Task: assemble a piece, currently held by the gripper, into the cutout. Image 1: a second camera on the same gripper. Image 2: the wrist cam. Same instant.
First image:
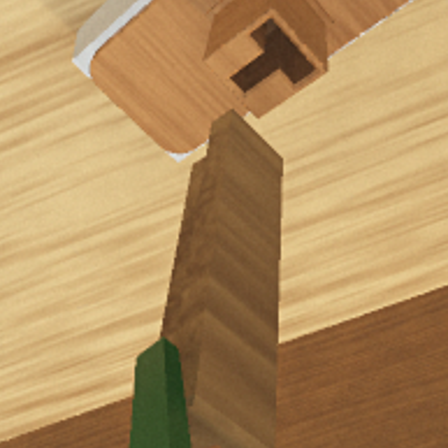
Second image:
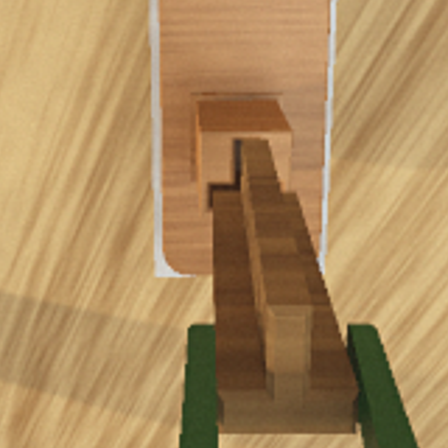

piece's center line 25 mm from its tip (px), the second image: (260, 216)
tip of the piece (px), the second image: (254, 178)

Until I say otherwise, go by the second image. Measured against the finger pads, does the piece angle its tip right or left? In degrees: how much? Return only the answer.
right, 1°
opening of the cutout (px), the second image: (245, 175)
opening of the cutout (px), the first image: (264, 66)
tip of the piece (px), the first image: (228, 150)

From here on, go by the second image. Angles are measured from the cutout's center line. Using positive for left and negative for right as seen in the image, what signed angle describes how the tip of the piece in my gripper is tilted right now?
-2°

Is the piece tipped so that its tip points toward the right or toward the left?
Its tip points toward the right.
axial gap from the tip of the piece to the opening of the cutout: 32.7 mm
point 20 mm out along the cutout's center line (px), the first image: (261, 100)
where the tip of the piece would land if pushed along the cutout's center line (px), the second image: (242, 137)
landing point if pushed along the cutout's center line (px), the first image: (237, 90)

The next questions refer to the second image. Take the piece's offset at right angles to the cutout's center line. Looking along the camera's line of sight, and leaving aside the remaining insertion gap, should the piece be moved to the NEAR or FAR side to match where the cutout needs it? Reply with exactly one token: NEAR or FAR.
FAR
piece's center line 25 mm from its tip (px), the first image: (220, 213)
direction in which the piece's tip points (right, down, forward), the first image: [0.18, -0.65, 0.73]

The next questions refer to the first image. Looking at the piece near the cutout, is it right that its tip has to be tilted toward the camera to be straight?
No

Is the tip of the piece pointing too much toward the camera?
Yes

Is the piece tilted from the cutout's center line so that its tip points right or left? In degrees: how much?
left, 1°
